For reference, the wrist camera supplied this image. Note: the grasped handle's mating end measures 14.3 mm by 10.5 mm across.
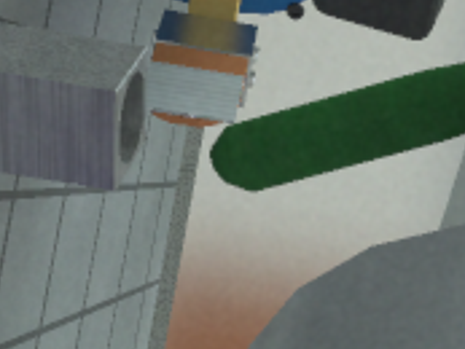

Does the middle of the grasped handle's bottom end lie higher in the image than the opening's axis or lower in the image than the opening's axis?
Lower
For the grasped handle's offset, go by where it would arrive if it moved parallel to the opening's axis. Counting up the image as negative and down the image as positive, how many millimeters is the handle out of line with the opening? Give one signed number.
+6.0 mm
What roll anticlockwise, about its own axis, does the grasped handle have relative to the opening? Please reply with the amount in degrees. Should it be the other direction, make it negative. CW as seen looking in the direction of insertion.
+20
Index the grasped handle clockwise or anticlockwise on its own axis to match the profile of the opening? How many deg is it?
Clockwise, 20°
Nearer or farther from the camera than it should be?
nearer
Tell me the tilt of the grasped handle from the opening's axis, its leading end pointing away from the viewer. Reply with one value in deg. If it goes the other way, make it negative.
+20
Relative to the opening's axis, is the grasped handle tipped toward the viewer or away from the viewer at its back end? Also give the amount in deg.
Toward, 20°
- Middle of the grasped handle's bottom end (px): (222, 164)
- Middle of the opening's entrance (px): (132, 118)
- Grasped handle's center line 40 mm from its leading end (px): (422, 109)
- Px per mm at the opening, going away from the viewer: 1.3
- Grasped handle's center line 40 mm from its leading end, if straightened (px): (436, 198)
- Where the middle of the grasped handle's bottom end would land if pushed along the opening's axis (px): (98, 144)
